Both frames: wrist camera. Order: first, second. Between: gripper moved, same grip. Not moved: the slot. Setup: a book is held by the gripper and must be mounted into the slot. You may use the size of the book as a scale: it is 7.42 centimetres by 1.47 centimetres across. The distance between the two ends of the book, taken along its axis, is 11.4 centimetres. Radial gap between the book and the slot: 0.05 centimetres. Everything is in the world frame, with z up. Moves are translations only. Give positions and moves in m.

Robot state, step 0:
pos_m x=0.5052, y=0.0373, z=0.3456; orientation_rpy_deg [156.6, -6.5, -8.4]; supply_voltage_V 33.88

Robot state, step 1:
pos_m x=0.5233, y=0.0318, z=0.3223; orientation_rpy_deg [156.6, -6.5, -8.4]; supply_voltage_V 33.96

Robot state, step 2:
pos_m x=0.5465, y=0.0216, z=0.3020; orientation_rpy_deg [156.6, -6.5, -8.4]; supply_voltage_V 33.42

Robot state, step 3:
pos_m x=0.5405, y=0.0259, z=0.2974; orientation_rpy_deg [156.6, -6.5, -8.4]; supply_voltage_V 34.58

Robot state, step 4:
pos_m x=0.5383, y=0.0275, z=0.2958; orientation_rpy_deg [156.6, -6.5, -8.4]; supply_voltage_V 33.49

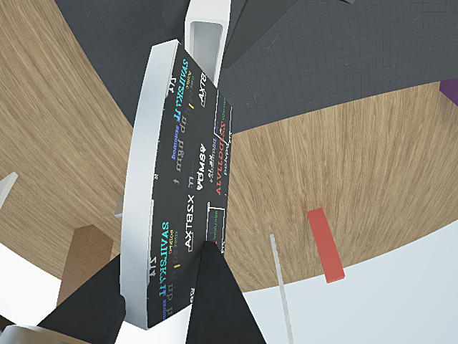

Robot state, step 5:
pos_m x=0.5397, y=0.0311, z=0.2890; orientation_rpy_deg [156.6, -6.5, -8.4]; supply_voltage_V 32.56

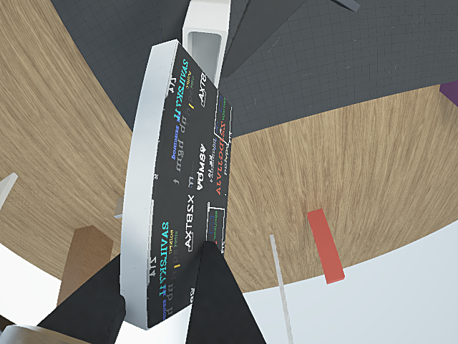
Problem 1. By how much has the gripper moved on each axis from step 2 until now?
x=-0.0068, y=0.0095, z=-0.0130

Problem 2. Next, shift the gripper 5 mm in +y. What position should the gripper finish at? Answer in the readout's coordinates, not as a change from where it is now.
x=0.5397, y=0.0361, z=0.2890
